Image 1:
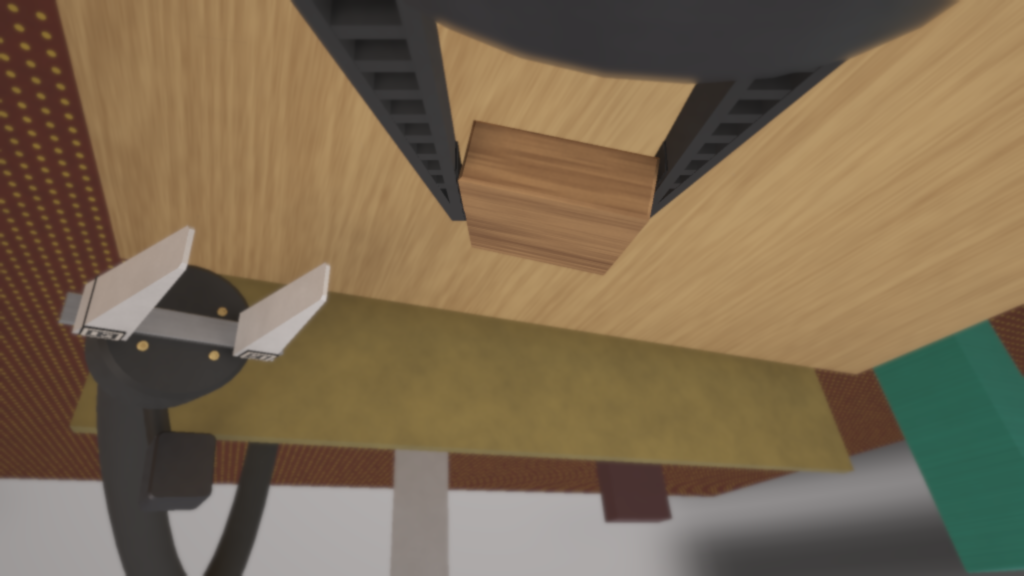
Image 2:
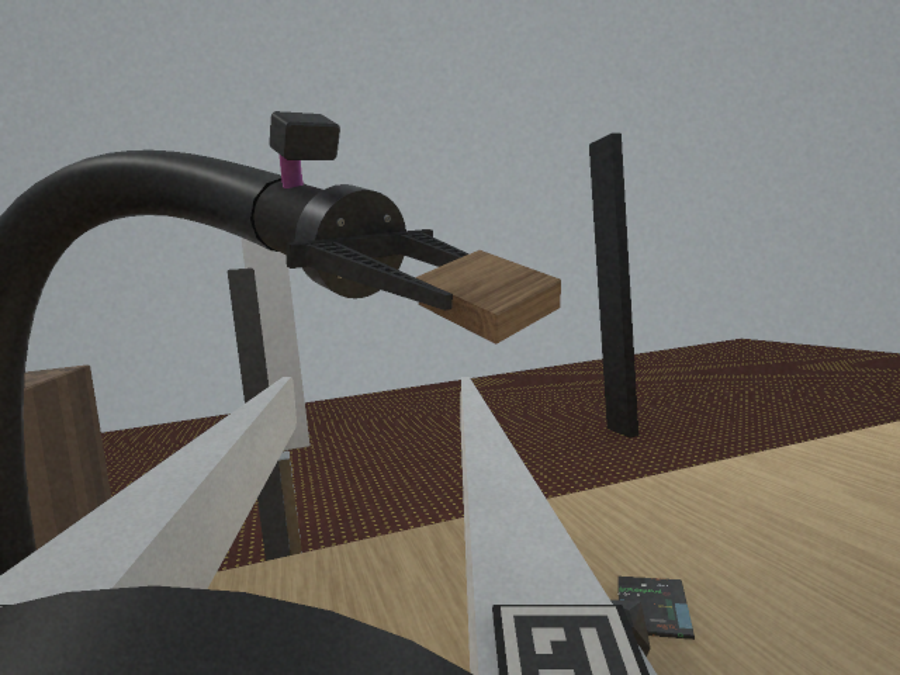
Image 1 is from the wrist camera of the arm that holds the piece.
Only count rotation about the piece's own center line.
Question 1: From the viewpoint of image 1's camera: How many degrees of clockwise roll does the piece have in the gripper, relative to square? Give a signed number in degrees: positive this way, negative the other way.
13
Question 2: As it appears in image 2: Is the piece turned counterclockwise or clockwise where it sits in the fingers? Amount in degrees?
counterclockwise, 13°
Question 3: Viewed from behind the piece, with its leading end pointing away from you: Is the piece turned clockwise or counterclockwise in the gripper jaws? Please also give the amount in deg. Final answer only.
clockwise, 13°
